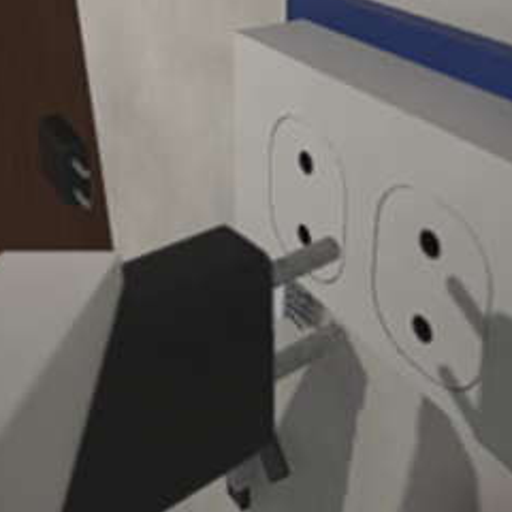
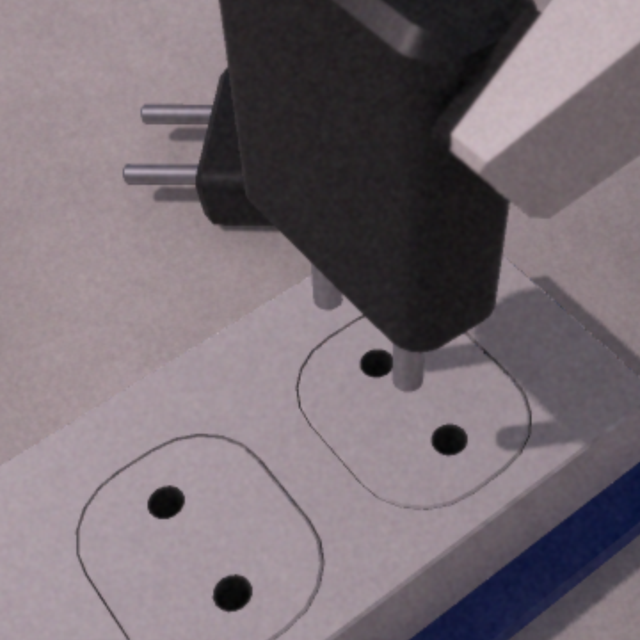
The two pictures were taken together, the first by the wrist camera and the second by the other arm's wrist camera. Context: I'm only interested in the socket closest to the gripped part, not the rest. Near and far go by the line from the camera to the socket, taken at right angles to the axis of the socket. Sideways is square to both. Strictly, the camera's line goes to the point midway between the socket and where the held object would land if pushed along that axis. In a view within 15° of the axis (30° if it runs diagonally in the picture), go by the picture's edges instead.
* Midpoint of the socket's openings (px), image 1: (425, 287)
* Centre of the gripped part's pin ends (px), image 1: (333, 292)
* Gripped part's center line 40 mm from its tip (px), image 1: (136, 391)
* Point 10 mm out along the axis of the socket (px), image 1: (385, 304)
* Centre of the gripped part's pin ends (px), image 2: (366, 340)
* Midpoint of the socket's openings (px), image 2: (412, 400)
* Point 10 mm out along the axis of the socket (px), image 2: (408, 364)
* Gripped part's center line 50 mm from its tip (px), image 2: (363, 37)
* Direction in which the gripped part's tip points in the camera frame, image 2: [-0.04, 0.58, 0.81]
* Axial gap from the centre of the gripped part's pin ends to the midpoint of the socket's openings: 18 mm
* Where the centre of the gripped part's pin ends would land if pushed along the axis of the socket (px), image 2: (377, 407)
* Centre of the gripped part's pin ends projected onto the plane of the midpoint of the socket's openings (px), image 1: (408, 263)
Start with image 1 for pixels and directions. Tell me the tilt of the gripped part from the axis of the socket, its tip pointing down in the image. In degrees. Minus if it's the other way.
-4
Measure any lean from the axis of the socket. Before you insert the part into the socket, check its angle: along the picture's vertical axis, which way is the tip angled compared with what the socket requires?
Up
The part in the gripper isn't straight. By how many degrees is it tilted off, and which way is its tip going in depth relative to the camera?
4°, tip away from the camera
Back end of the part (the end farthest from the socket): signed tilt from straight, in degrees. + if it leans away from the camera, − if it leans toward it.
-4°
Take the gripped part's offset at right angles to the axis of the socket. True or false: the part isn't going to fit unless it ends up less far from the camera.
True
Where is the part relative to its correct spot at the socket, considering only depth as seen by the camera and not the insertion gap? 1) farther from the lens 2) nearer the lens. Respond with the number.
1
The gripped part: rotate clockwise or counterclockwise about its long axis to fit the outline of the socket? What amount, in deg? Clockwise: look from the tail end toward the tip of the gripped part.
Clockwise, 1 degree
